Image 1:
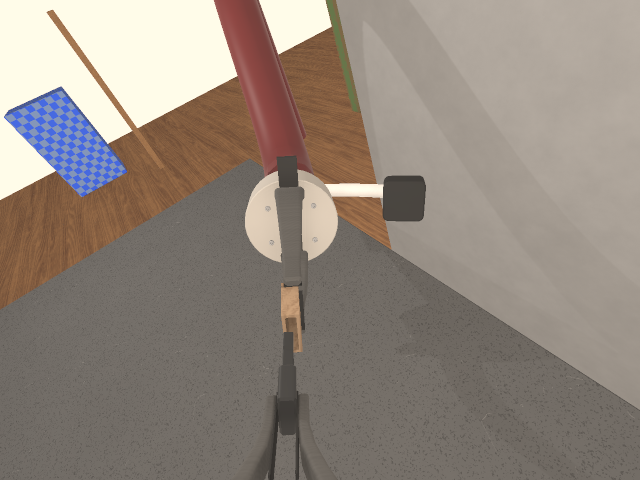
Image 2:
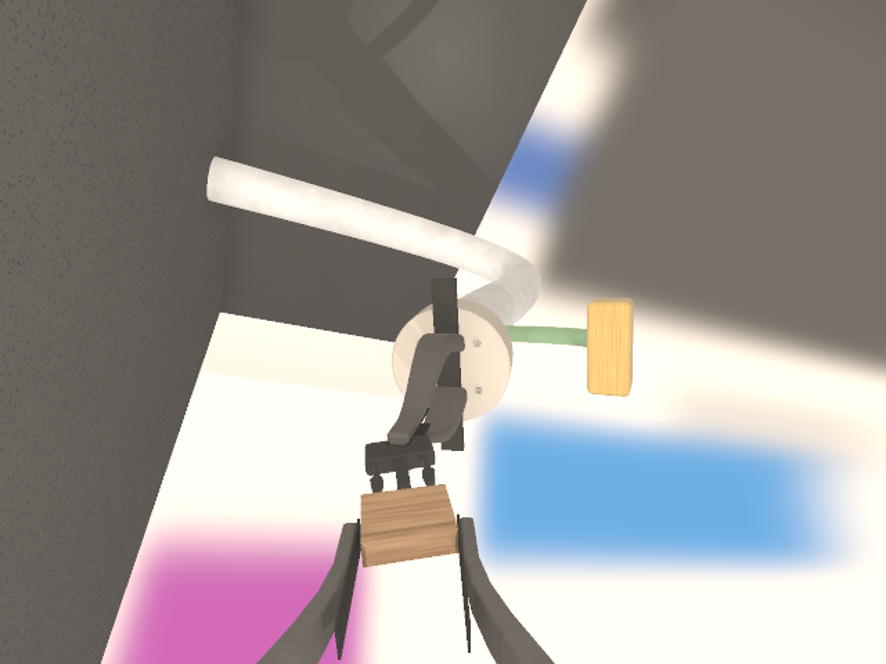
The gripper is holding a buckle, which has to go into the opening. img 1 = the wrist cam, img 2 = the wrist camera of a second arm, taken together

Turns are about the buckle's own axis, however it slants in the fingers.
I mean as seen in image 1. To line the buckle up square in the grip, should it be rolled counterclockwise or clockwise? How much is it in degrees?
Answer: counterclockwise, 2°
